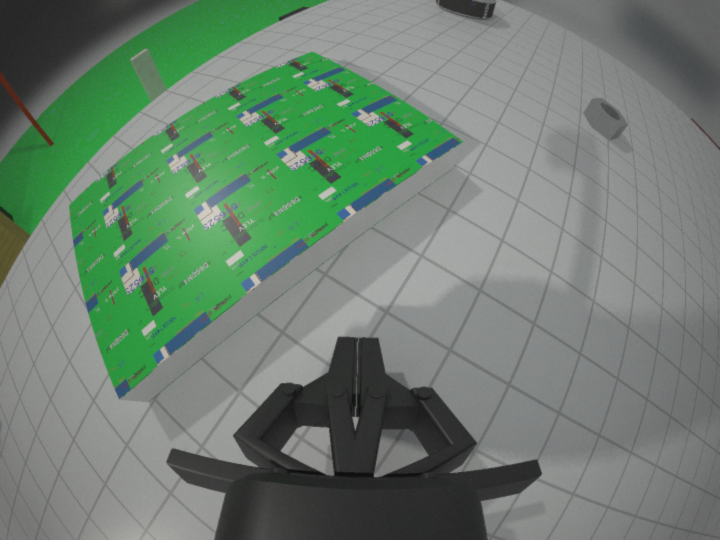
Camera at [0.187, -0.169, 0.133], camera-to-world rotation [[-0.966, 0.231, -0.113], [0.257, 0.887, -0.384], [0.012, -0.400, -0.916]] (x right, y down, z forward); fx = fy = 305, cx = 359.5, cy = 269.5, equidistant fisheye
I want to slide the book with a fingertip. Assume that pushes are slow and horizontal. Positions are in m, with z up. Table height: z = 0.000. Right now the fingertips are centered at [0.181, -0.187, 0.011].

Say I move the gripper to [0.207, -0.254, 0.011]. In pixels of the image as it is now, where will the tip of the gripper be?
[270, 226]

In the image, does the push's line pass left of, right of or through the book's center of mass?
Through it

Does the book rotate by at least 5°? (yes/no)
no

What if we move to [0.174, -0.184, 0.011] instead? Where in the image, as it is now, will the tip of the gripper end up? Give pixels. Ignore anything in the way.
[378, 352]

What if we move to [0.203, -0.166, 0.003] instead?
[319, 412]

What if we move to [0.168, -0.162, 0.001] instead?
[402, 399]

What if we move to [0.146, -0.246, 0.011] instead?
[397, 211]
